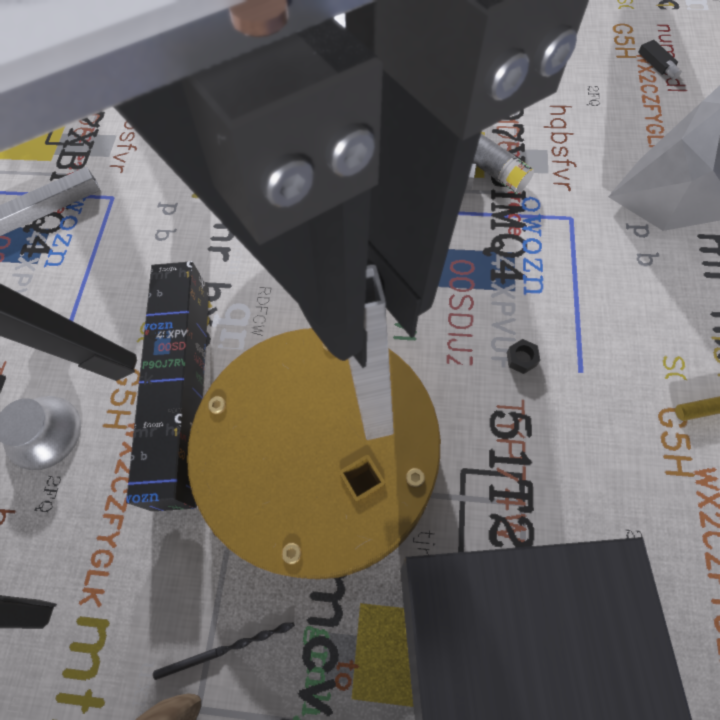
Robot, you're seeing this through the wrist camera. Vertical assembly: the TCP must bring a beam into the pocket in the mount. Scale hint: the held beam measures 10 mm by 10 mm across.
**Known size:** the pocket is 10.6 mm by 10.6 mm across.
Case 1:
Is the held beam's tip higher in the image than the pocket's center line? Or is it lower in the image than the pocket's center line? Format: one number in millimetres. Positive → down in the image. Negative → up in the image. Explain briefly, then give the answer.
Lower end at [377, 424], pocket at [362, 477]
Gap along the axis ≈ 15.8 mm
Pushed straight in, it lands at [378, 435]
Its miss has a component of 41.6 px up in the image
Scale that way ≈ 2.61 px/mm
Offset = 41.6 / 2.61 = 15.9 mm
Final answer: -15.9

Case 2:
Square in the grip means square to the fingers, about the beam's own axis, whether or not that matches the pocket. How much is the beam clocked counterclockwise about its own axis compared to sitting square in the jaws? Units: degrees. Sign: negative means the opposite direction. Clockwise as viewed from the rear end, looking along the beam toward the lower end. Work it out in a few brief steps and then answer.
Across its lower end, its midline runs from [363, 427] to [390, 421]
Square in the fingers, that would run from [365, 432] to [388, 416]
So it's rolled about 23° clockwise
Final answer: -23

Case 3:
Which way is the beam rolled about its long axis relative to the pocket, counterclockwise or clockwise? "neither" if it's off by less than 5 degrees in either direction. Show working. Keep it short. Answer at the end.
Across its lower end, its midline runs from [363, 427] to [390, 421]
Matched to the pocket, that would run from [365, 431] to [389, 417]
So it's rolled about 18° clockwise
Final answer: clockwise

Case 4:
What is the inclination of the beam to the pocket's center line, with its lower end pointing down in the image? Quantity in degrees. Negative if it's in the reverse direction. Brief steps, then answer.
Lower end at [377, 424]
50 mm back along its center line: [368, 366]
If it were straight, that would be at [372, 372]
The difference has a component of 6.3 px up in the image
At about 3.38 px/mm, that's 6.3 / 3.38 = 1.9 mm
Its rear end leans asin(1.9 / 50) = 2° that way, so its lower end points down in the image
Final answer: 2
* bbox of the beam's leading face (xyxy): [360, 408, 393, 440]
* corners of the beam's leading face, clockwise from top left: [360, 414], [387, 408], [393, 434], [366, 440]
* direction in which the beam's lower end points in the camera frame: [0.07, 0.42, 0.90]
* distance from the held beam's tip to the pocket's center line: 17.1 mm
